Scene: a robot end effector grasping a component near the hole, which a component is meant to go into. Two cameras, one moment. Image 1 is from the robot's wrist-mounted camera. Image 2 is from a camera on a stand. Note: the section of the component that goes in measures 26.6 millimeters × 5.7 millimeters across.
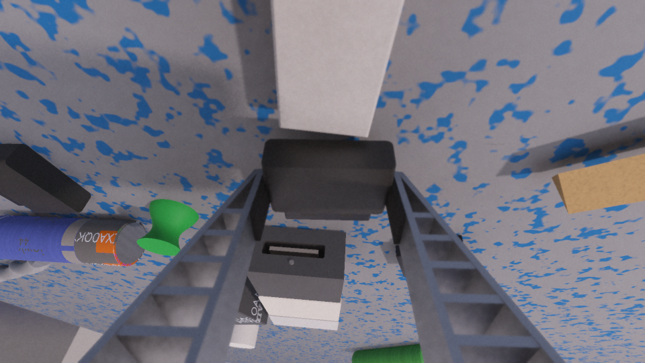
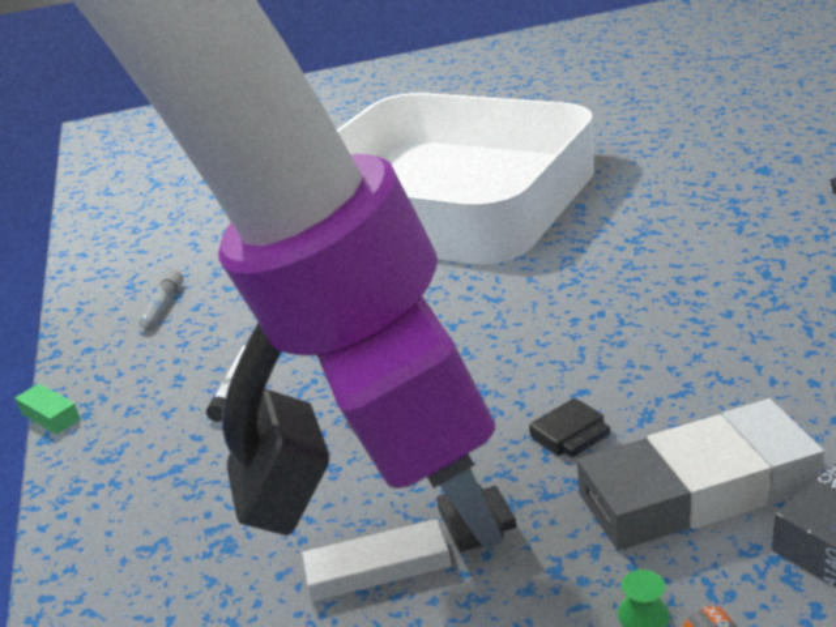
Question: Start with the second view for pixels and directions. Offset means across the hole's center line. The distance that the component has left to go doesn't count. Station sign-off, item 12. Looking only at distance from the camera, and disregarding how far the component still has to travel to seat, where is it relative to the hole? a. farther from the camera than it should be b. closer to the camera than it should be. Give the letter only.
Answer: a

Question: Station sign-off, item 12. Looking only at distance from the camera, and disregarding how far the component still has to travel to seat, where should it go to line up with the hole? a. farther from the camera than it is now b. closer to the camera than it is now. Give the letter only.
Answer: b

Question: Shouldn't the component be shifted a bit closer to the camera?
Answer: Yes

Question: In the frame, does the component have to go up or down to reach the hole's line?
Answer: It has to go down in the frame.

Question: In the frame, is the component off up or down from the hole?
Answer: up
